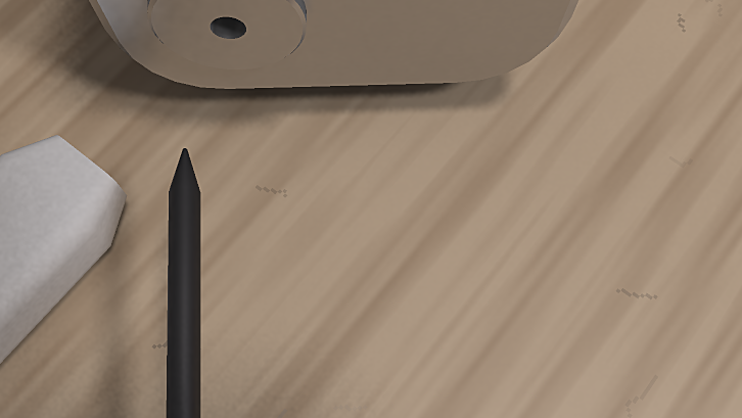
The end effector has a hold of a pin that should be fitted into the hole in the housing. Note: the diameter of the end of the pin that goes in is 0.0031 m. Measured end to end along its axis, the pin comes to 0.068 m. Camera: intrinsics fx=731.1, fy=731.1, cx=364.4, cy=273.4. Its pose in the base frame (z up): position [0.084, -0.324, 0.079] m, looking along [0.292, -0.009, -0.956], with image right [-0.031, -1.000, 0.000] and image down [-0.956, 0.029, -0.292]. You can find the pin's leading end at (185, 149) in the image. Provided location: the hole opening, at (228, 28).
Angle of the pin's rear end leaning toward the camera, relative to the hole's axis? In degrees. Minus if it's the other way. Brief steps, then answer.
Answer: Tip at (185, 149)
20 mm back along its center line: (183, 347)
If it were straight, that would be at (176, 345)
The difference has a component of 1.8 px away from the camera
At about 2.15 px/mm, that's 1.8 / 2.15 = 0.8 mm
Its rear end leans asin(0.8 / 20) = 2° that way, so its tip points toward the camera
Final answer: -2

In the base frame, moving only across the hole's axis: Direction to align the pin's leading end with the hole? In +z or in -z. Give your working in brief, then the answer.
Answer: Move right ≈ 3.9 mm, along [0.00, -0.98, -0.22]
Move away from the camera ≈ -2.5 mm, along [0.00, 0.22, -0.98]
z: 3.9 × -0.22 + -2.5 × -0.98 = 1.6 mm
Final answer: +z

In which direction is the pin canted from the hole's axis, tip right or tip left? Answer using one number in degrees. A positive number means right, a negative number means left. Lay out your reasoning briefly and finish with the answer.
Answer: Tip at (185, 149)
20 mm back along its center line: (183, 347)
If it were straight, that would be at (176, 345)
The difference has a component of 7.6 px right
At about 11.09 px/mm, that's 7.6 / 11.09 = 0.7 mm
Its rear end leans asin(0.7 / 20) = 2° that way, so its tip points left
Final answer: -2

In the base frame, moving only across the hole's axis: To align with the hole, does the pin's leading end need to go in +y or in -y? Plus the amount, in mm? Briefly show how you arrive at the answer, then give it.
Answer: Move right ≈ 3.9 mm, along [0.00, -0.98, -0.22]
Move away from the camera ≈ -2.5 mm, along [0.00, 0.22, -0.98]
y: 3.9 × -0.98 + -2.5 × 0.22 = -4.4 mm
Final answer: 4.4 mm -y

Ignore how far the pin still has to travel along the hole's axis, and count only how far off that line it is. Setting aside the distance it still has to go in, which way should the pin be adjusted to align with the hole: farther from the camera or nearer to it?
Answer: Nearer

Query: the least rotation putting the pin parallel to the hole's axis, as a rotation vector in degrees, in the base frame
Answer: [0, 3, -1]

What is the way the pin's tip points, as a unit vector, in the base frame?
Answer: [1.00, 0.02, 0.05]

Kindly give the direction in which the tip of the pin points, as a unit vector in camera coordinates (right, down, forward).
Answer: [-0.06, -0.97, 0.25]

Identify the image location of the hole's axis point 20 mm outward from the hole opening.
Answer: (223, 207)

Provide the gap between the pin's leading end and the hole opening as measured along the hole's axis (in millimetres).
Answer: 12.9

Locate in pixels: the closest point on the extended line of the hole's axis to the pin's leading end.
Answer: (225, 140)

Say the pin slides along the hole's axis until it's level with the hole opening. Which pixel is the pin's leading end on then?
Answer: (190, 38)

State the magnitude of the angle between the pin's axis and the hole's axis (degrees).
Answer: 3
